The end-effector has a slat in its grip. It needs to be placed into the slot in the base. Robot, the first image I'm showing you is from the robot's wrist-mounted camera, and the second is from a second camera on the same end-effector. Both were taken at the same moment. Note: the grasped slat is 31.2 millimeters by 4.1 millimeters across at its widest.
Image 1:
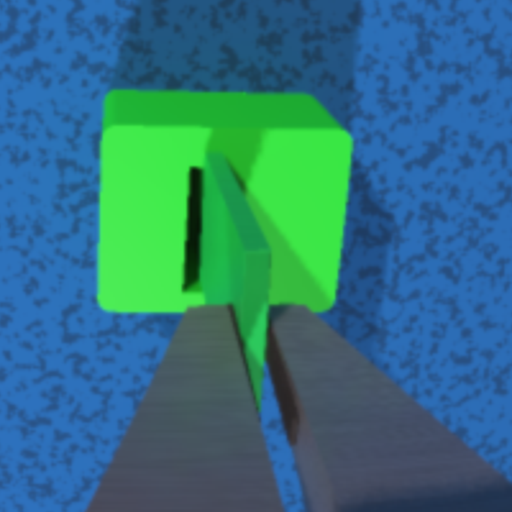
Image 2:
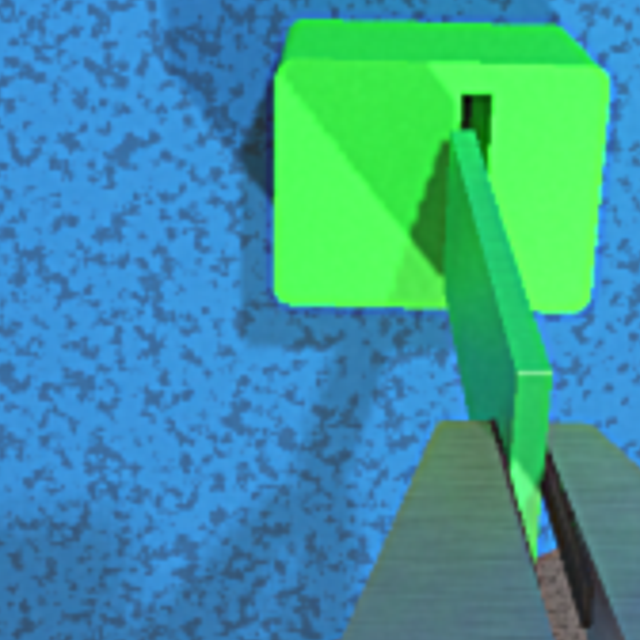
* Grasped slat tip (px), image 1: (210, 216)
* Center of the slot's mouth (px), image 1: (197, 232)
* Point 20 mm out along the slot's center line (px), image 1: (205, 266)
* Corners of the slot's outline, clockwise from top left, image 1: (189, 166), (213, 167), (205, 293), (181, 293)
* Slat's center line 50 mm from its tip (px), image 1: (235, 291)
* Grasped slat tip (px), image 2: (457, 208)
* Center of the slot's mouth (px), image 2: (472, 179)
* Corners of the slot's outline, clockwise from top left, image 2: (461, 92), (493, 93), (482, 262), (452, 261)
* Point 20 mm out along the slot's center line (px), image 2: (485, 219)
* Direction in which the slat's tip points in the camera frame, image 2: [0.00, -0.35, 0.94]
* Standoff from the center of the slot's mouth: 3 mm
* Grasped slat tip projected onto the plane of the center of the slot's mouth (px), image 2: (456, 204)
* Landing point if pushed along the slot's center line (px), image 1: (209, 213)
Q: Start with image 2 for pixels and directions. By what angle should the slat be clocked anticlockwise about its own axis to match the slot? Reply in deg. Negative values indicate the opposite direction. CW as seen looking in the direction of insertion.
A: -0.9
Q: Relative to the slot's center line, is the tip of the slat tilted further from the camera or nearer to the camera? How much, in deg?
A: Nearer, 5.3°
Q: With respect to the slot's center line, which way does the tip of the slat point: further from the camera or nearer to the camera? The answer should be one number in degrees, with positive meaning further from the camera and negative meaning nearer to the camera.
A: -5.3
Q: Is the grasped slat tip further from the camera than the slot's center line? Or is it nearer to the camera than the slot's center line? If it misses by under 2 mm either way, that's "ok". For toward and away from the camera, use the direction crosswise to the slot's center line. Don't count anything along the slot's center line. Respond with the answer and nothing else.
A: Further
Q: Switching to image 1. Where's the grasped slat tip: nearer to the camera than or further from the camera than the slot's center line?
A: Nearer
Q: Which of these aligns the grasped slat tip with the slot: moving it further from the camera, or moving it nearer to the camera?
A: Further
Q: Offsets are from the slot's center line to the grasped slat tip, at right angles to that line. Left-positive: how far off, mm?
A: -4 mm
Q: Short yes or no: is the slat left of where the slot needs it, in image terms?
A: No
